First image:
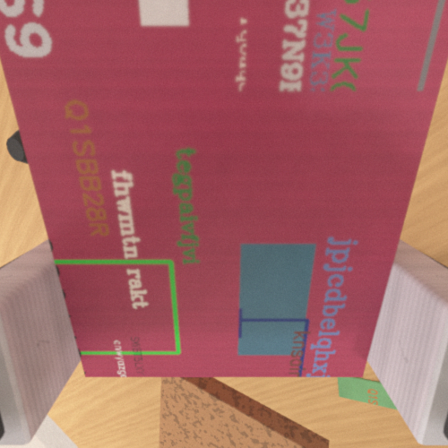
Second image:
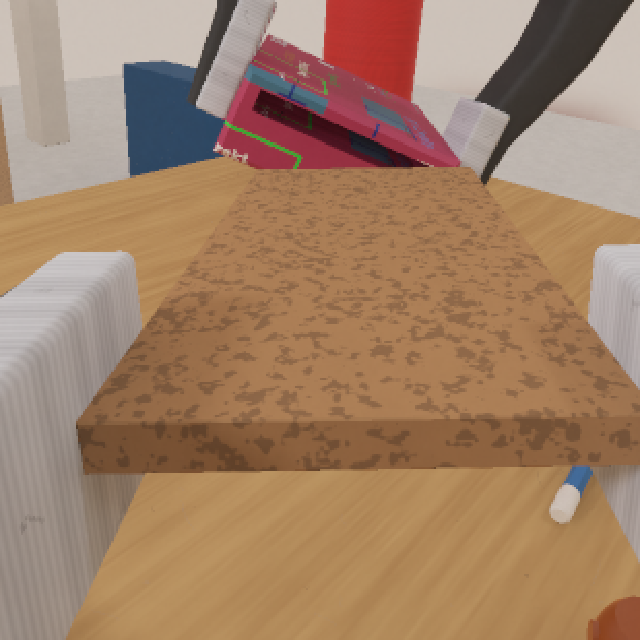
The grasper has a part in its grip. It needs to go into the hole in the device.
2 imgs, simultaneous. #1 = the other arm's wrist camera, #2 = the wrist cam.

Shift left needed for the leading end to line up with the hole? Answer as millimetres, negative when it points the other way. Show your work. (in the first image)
Leading end at (237, 399), hole at (221, 353)
Gap along the axis ≈ 20.5 mm
Pushed straight in, it lands at (239, 346)
Its miss has a component of 17.8 px right
Scale that way ≈ 3.98 px/mm
Offset = 17.8 / 3.98 = 4.5 mm
Answer: 4.5

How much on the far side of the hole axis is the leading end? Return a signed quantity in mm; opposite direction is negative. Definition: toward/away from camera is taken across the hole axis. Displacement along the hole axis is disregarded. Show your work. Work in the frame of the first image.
The first image: leading end at (237, 399), hole at (221, 353)
The second image: leading end at (364, 179), hole at (346, 140)
Let g be the gap along the axis, d the offset away from the first image's camera, and s the offset to the right in the first image
s ≈ 4.5 mm
In the first image it looks 11.6 mm out along the axis: 0.64 g - 0.76 d + 0.03 s = 11.6
In the second image it looks 9.6 mm out along the axis: 0.26 g + 0.79 d + 0.55 s = 9.6
Solving: g = 20.6 mm, d = 2.2 mm
Answer: 2.2

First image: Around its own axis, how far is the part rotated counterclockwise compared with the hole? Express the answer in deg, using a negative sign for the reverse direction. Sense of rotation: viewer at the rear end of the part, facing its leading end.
27

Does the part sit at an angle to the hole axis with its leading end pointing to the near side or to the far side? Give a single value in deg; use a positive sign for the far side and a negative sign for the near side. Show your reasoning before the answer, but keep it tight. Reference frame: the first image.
Leading end at (237, 399)
20 mm back along its center line: (230, 445)
If it were straight, that would be at (236, 442)
The difference has a component of 3.1 px to the near side
At about 3.78 px/mm, that's 3.1 / 3.78 = 0.8 mm
Its rear end leans asin(0.8 / 20) = 2° that way, so its leading end points to the far side
Answer: 2

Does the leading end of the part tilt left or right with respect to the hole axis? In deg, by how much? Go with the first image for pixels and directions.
6° right

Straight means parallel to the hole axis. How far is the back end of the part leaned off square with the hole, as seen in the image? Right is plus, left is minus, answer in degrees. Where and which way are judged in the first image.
-6°

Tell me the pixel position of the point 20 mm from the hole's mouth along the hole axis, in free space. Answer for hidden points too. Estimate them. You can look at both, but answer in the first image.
(221, 406)

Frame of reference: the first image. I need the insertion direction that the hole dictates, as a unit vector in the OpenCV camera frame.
[0.00, -0.93, -0.38]

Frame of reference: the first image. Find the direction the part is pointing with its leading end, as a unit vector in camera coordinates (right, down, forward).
[0.10, -0.94, -0.34]

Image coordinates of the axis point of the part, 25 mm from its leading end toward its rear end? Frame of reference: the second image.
(364, 208)

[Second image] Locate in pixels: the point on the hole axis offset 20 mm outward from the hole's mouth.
(350, 162)

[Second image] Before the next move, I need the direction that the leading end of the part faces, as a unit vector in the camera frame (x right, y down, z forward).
[-0.01, -0.27, 0.96]

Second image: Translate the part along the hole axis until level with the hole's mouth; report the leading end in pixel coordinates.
(358, 155)

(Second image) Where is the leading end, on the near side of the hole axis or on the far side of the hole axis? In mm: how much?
4.5 mm to the far side

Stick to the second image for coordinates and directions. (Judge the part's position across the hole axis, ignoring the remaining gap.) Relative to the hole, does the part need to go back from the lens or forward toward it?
Forward toward the lens, 4.5 mm.

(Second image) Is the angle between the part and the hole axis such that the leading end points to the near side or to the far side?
Far side

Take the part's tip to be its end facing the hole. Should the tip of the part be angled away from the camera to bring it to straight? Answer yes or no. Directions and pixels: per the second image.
no
